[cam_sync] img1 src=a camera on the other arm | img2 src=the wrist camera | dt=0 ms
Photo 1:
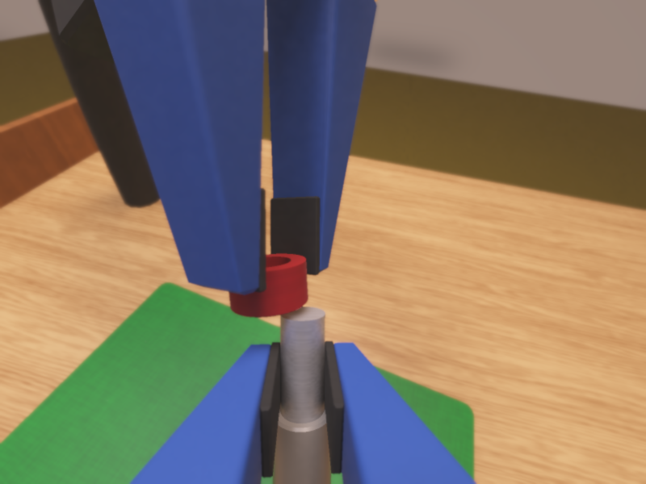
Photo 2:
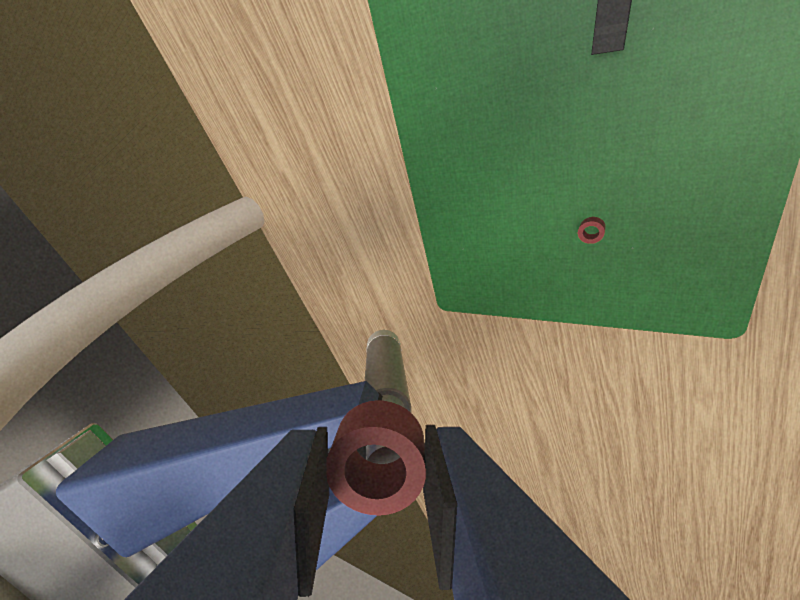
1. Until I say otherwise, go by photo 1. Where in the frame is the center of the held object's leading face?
(270, 302)

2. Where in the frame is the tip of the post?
(302, 313)

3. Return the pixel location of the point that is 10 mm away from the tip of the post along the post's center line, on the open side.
(302, 275)

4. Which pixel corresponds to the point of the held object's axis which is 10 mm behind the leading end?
(267, 265)

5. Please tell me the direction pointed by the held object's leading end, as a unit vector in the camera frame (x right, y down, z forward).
[0.05, 0.99, 0.16]

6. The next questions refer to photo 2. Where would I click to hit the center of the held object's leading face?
(380, 440)

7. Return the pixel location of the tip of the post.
(389, 466)

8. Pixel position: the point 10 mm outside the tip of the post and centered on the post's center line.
(391, 498)

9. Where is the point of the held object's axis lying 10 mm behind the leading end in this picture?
(375, 468)

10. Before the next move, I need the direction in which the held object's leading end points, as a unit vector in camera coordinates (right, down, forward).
[0.04, -0.21, 0.98]

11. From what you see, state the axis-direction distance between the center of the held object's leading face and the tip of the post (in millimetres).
2 mm

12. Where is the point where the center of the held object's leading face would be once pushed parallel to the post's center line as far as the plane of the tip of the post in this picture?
(380, 434)

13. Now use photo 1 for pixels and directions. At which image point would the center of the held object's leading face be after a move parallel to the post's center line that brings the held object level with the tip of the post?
(270, 309)

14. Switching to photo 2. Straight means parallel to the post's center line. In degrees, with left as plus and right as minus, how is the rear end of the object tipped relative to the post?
+6°

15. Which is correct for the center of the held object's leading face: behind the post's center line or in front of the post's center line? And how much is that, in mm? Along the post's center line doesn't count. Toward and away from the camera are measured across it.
in front, 9 mm

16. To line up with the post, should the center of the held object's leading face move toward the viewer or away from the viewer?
away

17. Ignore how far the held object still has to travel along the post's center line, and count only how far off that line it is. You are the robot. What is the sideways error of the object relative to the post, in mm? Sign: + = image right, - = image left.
-2 mm

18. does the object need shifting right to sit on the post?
yes

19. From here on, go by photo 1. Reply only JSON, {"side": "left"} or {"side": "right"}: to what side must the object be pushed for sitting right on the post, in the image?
{"side": "right"}

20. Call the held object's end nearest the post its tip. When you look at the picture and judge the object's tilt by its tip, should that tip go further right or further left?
The tip should go further left.

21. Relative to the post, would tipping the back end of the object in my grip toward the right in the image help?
Yes
